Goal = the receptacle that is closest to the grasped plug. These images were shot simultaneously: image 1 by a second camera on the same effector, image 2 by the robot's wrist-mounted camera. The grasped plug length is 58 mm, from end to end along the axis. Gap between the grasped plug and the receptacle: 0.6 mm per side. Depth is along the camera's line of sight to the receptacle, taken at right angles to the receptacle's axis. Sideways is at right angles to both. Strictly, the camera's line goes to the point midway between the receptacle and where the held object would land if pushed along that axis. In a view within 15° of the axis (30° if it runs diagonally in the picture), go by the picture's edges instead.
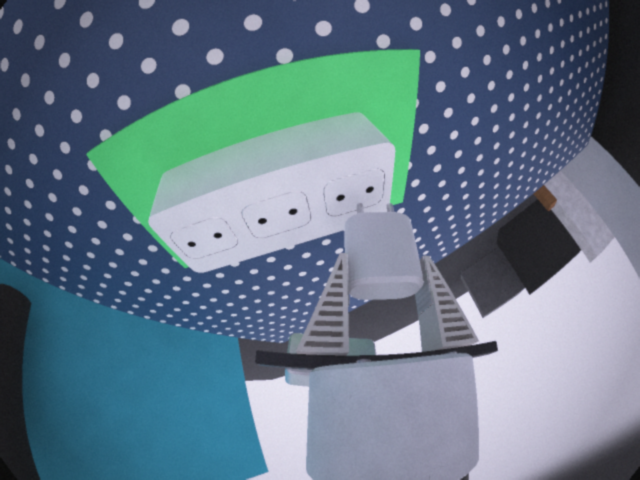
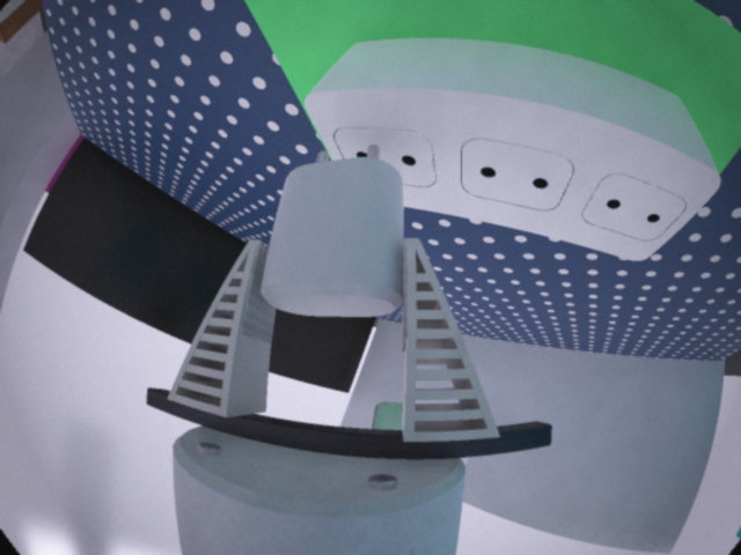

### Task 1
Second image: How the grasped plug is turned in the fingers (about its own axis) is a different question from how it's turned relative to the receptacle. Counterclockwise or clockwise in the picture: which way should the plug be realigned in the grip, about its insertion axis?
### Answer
clockwise

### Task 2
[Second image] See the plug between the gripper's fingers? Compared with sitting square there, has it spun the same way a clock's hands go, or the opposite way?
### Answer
It has spun the opposite way to a clock's hands, by 5.7°.

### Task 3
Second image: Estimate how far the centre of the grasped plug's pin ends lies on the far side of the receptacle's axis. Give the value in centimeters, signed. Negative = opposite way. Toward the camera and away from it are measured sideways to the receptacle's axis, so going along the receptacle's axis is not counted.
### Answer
-0.13

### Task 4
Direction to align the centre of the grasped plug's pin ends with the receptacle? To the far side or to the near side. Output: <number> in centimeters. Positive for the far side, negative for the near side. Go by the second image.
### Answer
0.13

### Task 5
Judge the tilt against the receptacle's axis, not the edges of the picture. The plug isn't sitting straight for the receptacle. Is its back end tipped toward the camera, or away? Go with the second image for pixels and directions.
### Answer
Toward

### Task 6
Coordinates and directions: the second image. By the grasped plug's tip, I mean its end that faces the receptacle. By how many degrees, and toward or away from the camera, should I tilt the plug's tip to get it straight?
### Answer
9.7 degrees, toward the camera.

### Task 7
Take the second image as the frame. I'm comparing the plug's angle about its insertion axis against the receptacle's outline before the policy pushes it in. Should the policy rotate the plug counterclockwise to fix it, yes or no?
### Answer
Yes.

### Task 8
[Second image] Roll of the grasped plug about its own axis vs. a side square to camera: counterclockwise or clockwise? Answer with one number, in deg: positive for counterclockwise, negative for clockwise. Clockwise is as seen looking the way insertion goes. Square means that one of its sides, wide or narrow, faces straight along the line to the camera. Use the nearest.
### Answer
20.5

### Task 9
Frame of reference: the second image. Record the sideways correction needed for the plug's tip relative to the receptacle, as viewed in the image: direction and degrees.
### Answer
Right, 14.8°

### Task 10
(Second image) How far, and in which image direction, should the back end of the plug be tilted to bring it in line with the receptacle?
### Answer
14.8° to the left

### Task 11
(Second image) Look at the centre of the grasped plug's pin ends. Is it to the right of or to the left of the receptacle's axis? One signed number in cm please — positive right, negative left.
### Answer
-1.36
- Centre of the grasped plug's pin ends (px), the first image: (374, 204)
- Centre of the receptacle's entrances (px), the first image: (355, 193)
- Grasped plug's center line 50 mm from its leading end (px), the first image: (384, 277)
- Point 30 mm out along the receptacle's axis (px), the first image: (375, 230)
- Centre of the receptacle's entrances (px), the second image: (385, 158)
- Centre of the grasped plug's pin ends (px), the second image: (348, 150)
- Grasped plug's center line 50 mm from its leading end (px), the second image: (331, 279)
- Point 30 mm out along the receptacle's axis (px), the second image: (356, 222)
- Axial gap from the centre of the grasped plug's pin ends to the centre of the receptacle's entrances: 0.55 cm
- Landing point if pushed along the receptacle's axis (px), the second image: (353, 140)
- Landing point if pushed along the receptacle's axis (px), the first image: (371, 198)

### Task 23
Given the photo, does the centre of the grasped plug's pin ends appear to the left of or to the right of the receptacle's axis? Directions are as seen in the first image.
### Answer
Right
